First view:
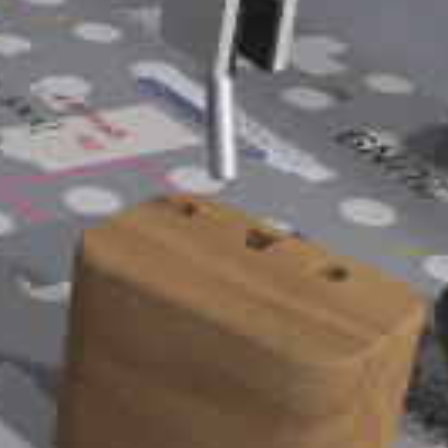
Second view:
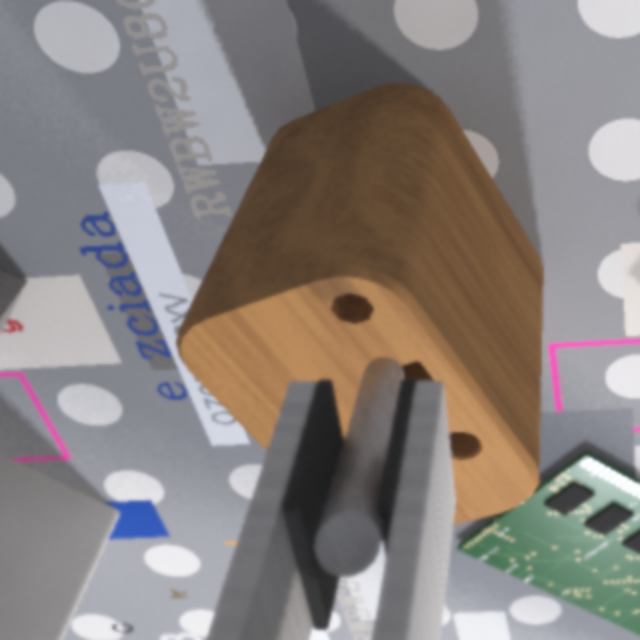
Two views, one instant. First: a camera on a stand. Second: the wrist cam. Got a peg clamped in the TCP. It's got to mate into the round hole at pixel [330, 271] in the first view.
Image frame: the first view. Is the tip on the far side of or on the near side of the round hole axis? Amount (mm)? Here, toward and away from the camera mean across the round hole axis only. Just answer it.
Far side, 16 mm

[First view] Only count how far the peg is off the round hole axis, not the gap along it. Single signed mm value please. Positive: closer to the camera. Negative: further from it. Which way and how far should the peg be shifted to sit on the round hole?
16

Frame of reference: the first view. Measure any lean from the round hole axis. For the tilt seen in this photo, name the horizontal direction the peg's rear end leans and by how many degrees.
Left, 13°

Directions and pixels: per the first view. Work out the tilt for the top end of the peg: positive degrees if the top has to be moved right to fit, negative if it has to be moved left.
+13°

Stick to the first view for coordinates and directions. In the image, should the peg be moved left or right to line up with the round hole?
Right

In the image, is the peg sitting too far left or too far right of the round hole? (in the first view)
Left

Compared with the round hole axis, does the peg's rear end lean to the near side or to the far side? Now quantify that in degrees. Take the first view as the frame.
Far side, 30°

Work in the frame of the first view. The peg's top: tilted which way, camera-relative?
Away from the camera.
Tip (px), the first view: (224, 178)
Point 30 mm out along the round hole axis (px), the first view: (359, 130)
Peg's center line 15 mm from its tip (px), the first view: (220, 104)
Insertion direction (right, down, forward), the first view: [-0.11, 0.85, 0.52]
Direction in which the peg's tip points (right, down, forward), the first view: [0.05, 1.00, -0.01]
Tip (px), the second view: (383, 377)
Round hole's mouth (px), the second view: (460, 445)
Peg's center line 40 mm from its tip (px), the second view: (354, 514)
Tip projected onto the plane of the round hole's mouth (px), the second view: (393, 332)
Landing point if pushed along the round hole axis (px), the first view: (218, 214)
